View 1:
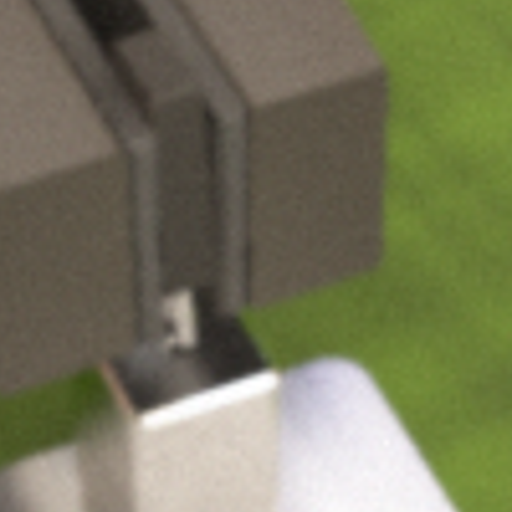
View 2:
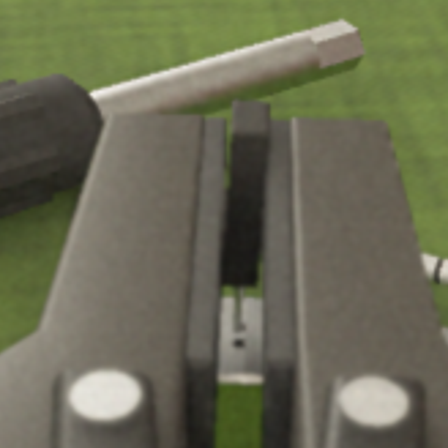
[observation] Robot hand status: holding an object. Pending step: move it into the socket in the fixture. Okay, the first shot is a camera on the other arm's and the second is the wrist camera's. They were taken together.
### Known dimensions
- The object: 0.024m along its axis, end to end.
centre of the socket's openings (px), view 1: [170, 334]
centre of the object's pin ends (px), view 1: [178, 328]
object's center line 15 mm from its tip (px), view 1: [164, 169]
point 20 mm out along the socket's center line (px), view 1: [161, 116]
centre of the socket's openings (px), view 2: [239, 335]
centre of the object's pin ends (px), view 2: [236, 322]
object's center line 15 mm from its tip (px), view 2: [245, 198]
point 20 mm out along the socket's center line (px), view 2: [244, 167]
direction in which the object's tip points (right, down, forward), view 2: [-0.07, 0.88, 0.47]
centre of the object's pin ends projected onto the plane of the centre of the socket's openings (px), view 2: [236, 331]
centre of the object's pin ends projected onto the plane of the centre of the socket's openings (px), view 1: [178, 339]
